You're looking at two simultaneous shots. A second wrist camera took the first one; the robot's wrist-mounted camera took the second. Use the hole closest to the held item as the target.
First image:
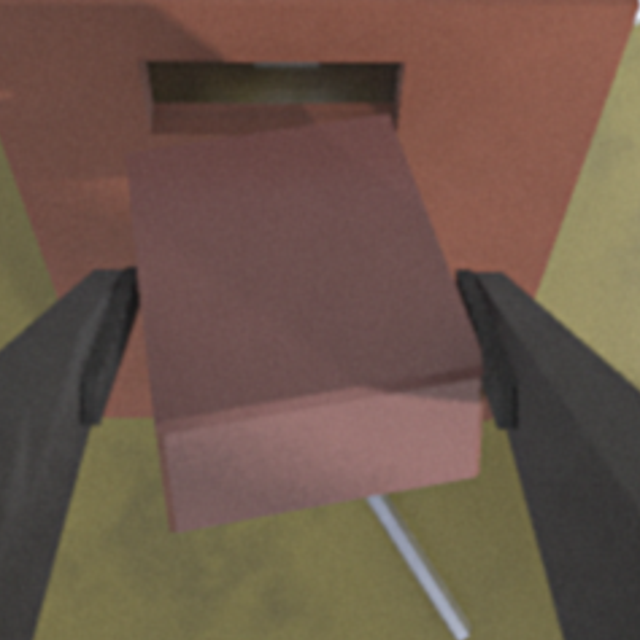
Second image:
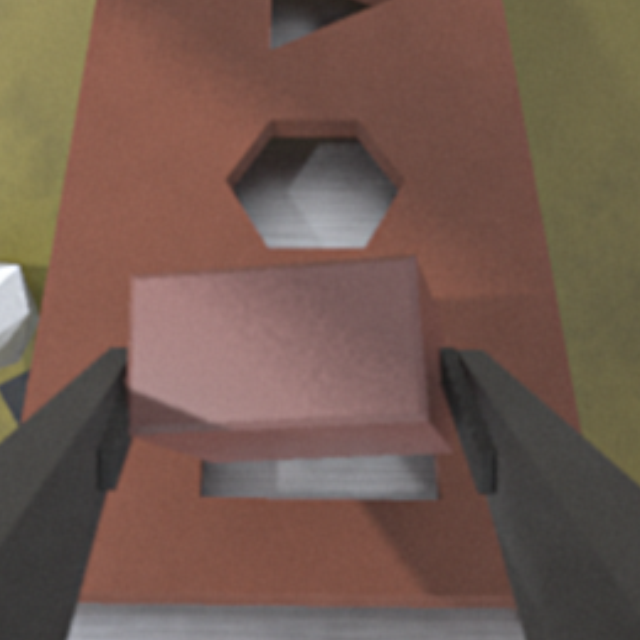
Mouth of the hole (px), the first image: (272, 99)
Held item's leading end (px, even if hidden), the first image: (260, 180)
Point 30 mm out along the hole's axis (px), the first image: (268, 320)
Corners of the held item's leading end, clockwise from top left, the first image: (131, 152), (381, 115), (380, 206), (144, 244)
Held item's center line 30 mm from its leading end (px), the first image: (306, 374)
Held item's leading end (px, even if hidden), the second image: (329, 391)
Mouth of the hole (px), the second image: (319, 433)
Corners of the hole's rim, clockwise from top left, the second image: (206, 373), (430, 374), (441, 499), (198, 497)
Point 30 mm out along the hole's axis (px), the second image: (322, 330)
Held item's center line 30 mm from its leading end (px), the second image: (287, 357)
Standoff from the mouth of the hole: 11.4 mm
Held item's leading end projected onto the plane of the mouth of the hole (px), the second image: (327, 427)
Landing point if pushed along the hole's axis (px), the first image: (262, 103)

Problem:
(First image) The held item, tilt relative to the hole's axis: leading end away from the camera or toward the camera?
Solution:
Away

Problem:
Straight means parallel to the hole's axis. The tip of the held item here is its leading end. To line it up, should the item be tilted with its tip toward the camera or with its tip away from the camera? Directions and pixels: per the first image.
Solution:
Tilt it 19.2° with its tip toward the camera.

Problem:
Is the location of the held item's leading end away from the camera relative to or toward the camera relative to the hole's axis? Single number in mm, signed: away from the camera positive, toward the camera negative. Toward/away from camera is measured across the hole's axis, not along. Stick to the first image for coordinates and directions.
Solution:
1.0

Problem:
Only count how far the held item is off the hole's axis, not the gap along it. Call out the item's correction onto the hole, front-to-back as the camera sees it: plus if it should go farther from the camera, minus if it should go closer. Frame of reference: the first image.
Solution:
-1.0 mm

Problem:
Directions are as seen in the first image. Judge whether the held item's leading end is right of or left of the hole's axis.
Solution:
Left

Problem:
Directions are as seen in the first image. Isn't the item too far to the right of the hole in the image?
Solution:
No

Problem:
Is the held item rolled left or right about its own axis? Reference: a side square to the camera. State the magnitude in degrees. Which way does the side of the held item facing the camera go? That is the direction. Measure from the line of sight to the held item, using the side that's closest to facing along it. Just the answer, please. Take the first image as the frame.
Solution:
Right, 7.1 degrees

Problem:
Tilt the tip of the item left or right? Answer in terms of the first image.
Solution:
Right

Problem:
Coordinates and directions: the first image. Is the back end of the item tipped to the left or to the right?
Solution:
right

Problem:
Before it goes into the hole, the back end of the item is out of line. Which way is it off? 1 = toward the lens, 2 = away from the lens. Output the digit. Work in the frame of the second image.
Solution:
1

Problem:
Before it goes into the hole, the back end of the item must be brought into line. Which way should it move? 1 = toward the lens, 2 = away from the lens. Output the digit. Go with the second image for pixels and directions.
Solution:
2
